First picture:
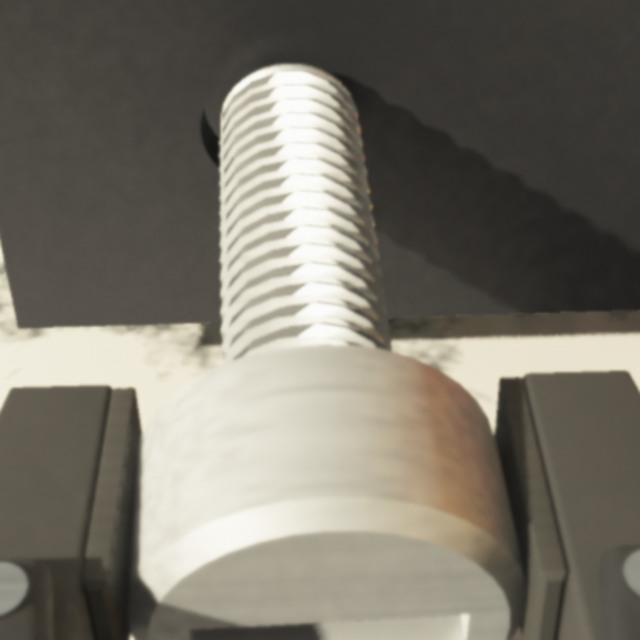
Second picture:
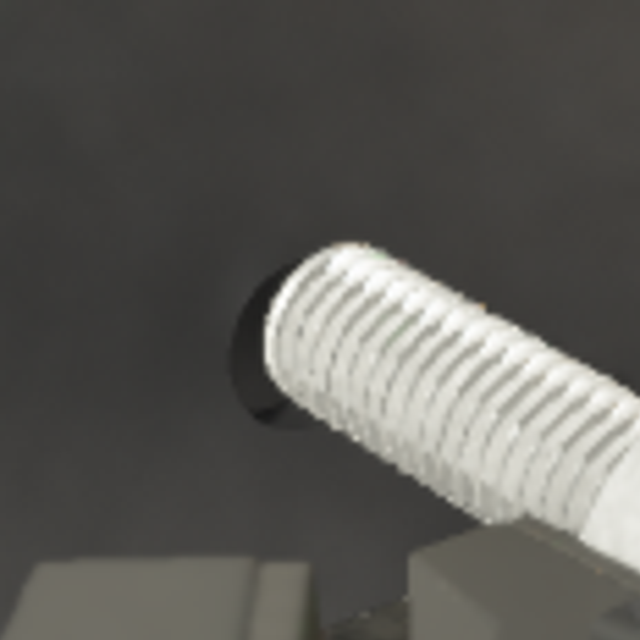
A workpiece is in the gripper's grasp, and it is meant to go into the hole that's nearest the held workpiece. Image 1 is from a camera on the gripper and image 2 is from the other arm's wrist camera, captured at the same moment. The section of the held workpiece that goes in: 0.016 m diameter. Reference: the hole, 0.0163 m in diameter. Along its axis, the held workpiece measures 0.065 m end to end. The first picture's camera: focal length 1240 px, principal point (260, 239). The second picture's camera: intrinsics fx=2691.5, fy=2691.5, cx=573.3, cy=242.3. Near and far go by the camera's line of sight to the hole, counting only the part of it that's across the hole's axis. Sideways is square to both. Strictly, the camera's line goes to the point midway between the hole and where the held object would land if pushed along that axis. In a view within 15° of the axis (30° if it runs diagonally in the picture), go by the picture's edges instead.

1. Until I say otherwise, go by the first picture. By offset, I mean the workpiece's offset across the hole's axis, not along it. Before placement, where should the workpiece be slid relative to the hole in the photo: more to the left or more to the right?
It should be slid more to the left.
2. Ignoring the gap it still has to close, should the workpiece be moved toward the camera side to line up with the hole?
No
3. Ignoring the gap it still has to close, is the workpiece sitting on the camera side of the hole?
Yes
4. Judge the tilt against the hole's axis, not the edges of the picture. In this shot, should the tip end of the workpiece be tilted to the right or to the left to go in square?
It should be tilted to the right.
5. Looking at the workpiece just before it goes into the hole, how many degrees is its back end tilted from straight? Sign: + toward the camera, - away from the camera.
-6.8°
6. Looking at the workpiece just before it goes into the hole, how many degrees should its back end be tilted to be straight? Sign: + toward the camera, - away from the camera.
+6.8°
